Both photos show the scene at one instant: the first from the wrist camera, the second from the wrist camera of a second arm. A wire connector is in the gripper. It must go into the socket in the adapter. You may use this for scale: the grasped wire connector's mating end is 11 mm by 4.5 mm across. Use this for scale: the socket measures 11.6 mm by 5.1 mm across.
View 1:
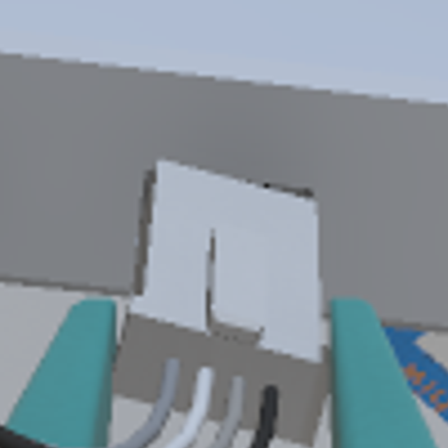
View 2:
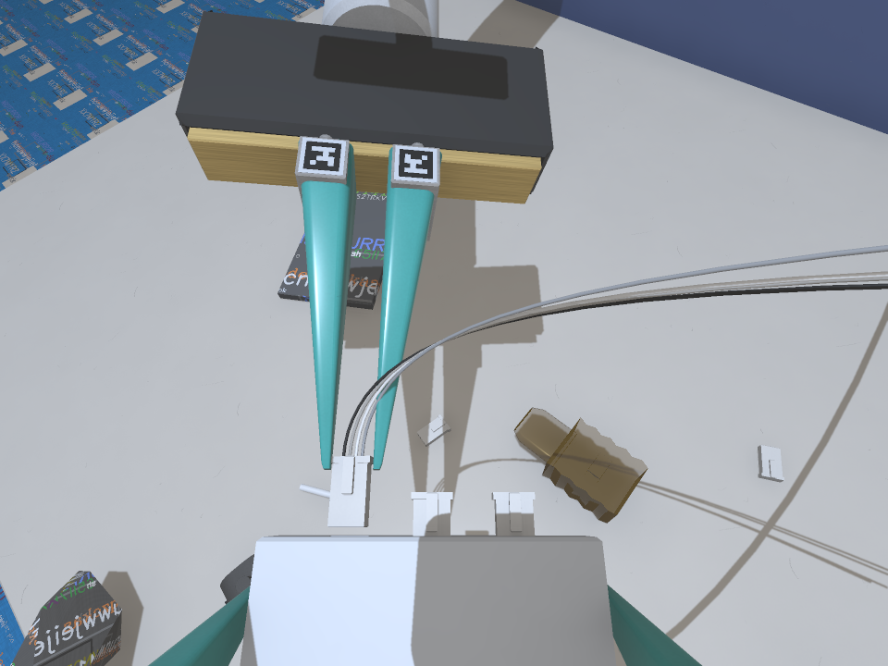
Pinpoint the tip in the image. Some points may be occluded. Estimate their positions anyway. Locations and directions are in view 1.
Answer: (228, 209)

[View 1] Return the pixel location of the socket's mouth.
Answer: (225, 216)

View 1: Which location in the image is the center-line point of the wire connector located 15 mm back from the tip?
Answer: (223, 332)

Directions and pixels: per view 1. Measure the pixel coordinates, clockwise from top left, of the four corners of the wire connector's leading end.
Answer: (158, 156), (316, 199), (298, 262), (140, 220)

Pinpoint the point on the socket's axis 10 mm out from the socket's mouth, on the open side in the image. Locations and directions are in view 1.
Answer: (222, 294)

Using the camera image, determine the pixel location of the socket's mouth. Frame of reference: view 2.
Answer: (348, 535)

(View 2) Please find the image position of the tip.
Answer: (348, 527)

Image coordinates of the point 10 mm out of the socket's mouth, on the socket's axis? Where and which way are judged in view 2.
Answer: (351, 499)

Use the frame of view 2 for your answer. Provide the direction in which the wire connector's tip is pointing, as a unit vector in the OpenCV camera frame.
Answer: [0.00, 0.93, -0.37]

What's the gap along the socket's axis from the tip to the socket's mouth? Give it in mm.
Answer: 2.3 mm

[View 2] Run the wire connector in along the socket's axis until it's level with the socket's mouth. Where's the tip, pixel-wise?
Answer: (347, 536)

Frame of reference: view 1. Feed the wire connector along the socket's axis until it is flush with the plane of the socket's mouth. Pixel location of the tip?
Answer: (229, 192)

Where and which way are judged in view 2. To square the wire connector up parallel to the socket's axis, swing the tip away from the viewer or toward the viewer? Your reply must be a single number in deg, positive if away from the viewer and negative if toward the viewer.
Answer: 0

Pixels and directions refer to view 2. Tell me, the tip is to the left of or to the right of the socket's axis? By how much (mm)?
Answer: Left, 0.3 mm

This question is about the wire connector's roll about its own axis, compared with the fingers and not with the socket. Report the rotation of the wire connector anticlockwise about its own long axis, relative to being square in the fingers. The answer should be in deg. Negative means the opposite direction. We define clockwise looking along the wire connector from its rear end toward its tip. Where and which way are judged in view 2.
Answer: -15

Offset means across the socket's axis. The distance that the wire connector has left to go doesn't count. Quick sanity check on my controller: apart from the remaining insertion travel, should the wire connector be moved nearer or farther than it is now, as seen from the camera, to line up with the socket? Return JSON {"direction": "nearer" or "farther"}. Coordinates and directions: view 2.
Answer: {"direction": "farther"}

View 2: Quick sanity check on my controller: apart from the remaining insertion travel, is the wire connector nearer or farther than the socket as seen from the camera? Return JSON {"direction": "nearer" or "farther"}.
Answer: {"direction": "nearer"}

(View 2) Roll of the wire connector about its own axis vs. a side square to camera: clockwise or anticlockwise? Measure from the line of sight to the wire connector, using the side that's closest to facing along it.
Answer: Clockwise

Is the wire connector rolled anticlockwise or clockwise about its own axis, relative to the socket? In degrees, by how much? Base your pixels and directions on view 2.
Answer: Clockwise, 9°

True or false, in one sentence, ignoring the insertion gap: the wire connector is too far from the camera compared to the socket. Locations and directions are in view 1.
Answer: False, it is not too far from the camera.

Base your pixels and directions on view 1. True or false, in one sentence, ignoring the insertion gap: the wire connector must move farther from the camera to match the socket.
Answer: True, it must move farther from the camera.
